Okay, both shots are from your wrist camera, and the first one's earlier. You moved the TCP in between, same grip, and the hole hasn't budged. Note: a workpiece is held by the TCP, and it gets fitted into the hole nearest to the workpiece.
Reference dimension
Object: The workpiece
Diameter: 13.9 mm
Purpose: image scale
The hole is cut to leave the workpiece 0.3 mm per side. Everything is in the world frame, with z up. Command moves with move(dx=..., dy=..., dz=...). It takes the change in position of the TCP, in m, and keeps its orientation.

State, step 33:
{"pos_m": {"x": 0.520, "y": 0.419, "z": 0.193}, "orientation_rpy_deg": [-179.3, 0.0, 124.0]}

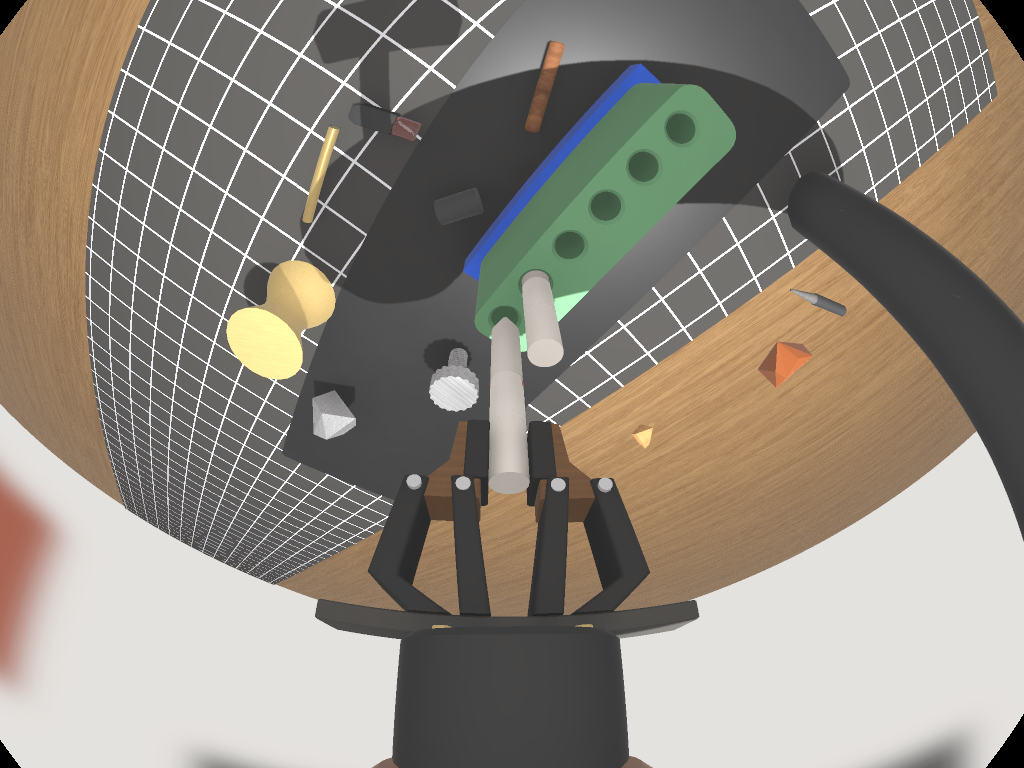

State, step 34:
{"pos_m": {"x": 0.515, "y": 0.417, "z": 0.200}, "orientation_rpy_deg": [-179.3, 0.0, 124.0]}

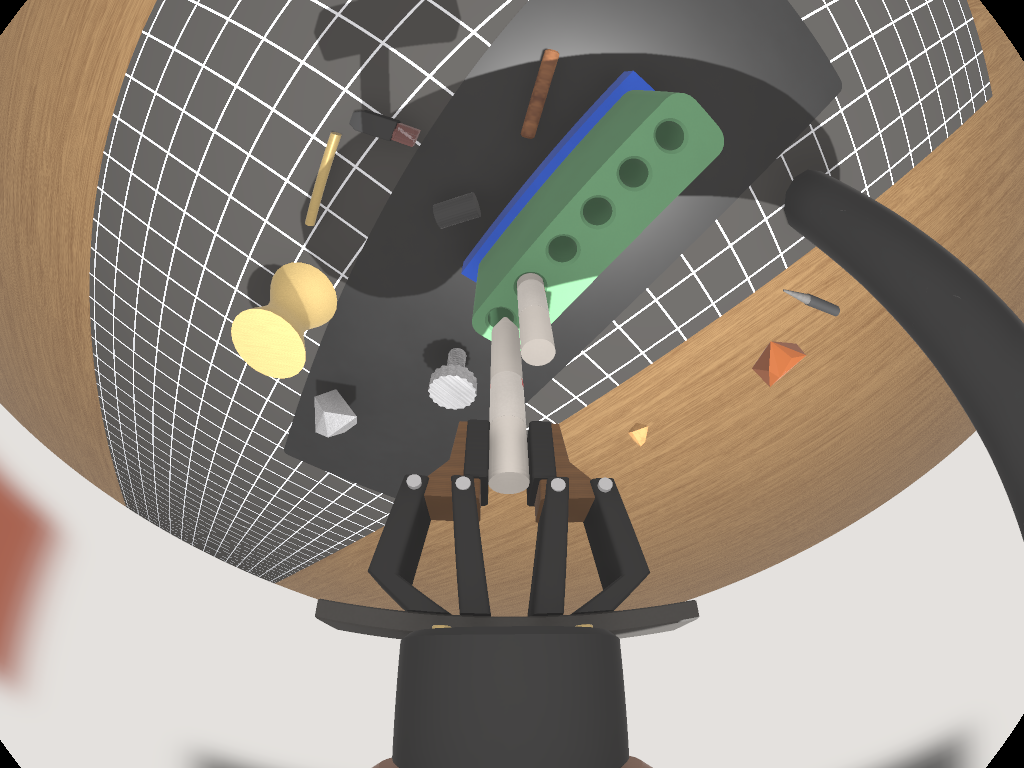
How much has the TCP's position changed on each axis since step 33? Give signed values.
{"x": -0.005, "y": -0.002, "z": 0.007}
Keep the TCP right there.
move(dx=0.000, dy=0.000, dz=0.000)
